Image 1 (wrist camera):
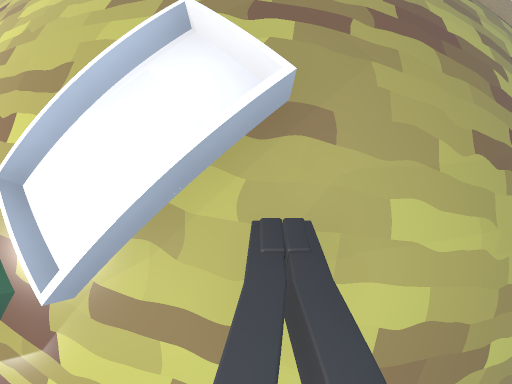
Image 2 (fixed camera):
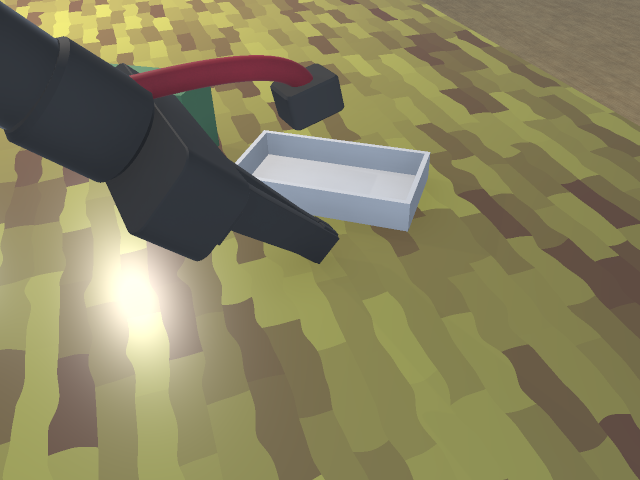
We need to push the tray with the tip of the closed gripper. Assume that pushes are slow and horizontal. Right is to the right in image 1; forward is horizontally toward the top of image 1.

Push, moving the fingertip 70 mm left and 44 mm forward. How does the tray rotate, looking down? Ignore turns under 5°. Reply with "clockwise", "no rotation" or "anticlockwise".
no rotation

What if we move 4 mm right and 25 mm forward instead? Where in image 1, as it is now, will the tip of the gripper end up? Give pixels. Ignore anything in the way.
(289, 179)

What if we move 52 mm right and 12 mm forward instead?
(397, 210)

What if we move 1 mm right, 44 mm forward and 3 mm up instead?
(280, 131)

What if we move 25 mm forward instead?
(278, 179)

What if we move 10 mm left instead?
(254, 244)
